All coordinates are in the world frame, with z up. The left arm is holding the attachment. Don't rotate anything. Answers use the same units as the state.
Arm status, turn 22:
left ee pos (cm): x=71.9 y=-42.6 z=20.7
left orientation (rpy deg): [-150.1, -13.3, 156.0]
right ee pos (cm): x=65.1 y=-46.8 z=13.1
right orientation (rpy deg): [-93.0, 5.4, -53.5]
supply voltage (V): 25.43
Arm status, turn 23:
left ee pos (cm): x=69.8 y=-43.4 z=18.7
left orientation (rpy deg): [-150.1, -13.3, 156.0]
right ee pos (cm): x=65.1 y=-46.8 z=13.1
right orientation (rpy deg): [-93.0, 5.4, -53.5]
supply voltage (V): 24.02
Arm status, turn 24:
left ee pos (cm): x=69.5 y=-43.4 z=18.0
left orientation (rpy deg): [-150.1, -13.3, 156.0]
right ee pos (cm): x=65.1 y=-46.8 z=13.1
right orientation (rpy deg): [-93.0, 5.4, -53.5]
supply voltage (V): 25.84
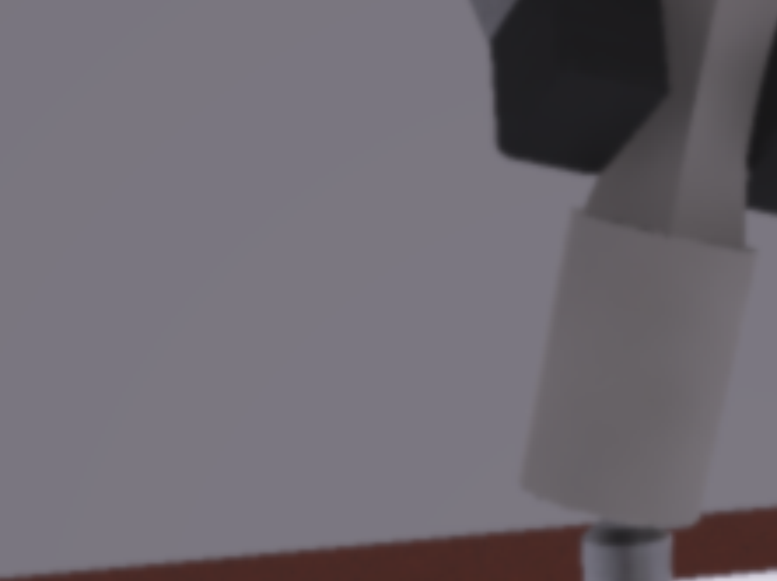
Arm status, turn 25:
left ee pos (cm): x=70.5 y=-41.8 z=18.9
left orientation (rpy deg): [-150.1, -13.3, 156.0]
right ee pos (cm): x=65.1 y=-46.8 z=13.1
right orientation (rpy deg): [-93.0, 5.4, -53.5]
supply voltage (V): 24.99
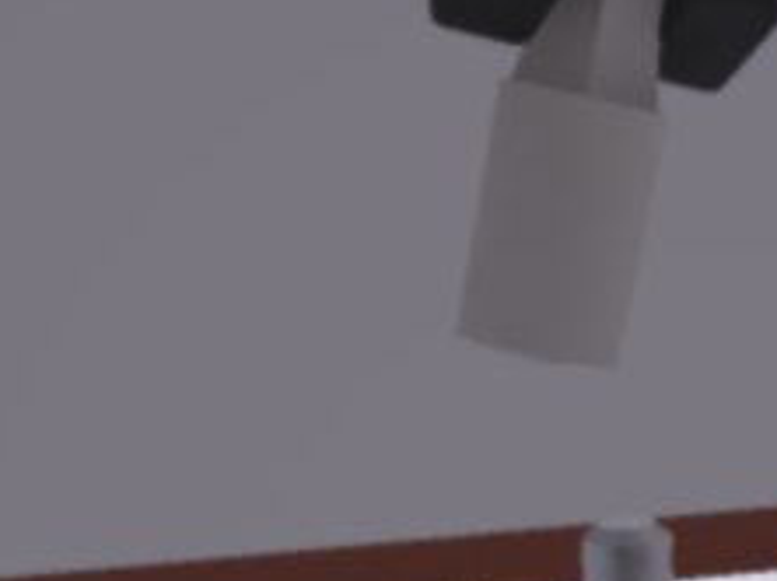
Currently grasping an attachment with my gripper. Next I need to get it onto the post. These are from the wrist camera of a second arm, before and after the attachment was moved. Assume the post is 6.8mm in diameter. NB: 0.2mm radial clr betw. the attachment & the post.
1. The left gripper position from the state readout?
x=70.5 y=-41.8 z=18.9
